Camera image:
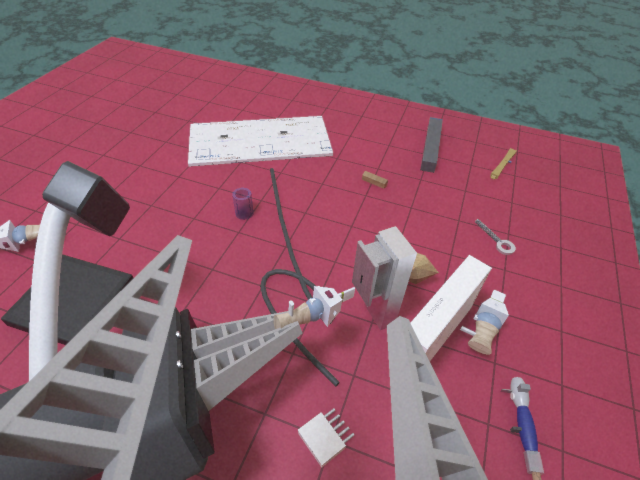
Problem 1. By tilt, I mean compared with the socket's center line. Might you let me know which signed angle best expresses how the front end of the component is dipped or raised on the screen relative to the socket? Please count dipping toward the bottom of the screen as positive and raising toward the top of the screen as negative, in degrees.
-3°
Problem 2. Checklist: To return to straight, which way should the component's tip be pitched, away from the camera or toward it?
The tip should be pitched 8° toward the camera.
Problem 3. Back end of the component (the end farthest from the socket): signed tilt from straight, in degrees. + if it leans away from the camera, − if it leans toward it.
-8°
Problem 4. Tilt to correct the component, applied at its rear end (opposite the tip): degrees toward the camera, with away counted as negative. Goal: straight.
-8°
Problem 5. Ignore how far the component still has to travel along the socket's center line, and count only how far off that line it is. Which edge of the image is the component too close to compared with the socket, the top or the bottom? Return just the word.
bottom
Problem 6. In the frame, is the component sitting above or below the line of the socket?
Below
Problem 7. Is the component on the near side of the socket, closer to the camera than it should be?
Yes
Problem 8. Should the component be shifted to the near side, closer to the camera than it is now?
No
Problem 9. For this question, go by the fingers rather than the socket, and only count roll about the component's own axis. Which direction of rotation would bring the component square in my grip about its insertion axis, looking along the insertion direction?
Counterclockwise
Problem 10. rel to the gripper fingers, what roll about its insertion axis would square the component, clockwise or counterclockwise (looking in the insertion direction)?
counterclockwise
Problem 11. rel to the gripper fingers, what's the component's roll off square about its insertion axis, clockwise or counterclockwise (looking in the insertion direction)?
clockwise
